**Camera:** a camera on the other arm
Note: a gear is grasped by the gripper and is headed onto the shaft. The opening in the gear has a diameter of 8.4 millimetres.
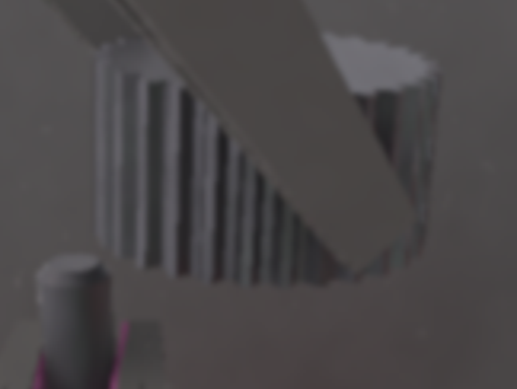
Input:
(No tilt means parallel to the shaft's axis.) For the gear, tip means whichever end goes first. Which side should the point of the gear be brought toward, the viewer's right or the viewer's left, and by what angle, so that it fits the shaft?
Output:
The viewer's right, 4°
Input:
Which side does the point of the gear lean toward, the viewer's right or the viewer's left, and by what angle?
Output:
The viewer's left, 4°
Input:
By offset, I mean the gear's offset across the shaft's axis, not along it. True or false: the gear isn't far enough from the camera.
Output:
True
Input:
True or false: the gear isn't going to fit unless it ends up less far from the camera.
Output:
False
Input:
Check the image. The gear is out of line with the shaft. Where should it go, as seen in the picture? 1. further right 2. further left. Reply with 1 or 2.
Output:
2
